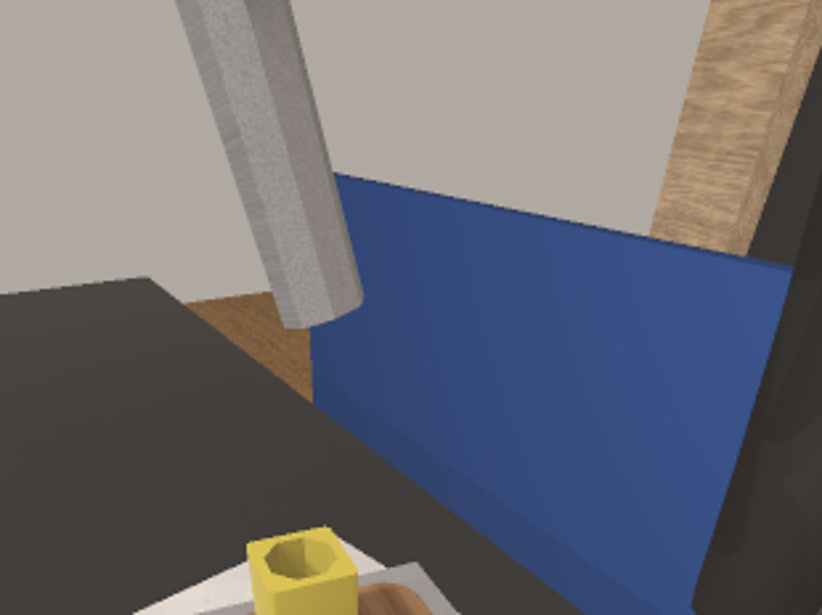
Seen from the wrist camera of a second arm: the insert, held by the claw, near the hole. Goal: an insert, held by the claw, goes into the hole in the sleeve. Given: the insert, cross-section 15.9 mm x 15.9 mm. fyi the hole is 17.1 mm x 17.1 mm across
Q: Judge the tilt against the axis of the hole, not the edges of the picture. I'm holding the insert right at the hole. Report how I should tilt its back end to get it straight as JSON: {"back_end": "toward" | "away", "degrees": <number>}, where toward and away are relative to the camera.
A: {"back_end": "toward", "degrees": 3}

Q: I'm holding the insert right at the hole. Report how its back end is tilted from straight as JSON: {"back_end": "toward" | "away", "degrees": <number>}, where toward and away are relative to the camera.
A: {"back_end": "away", "degrees": 3}

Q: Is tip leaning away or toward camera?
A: toward

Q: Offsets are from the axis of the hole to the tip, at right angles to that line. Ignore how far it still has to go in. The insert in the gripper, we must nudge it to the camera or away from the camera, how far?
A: To the camera, 6.8 mm.

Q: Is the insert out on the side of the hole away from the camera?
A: Yes

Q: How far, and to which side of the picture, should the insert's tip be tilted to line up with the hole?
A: 16° to the left

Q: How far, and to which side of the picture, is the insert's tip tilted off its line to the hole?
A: 16° to the right

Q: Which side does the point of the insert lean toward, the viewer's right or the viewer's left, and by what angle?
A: The viewer's right, 16°

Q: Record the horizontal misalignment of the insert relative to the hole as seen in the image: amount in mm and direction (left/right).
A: 7.9 mm right

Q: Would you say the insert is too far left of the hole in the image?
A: No
